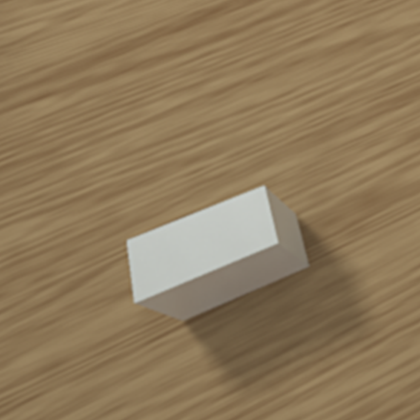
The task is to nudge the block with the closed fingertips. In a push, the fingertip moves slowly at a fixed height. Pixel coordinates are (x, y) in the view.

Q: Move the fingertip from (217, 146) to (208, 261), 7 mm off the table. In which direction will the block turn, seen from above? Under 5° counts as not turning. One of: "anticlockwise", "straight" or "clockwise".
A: anticlockwise
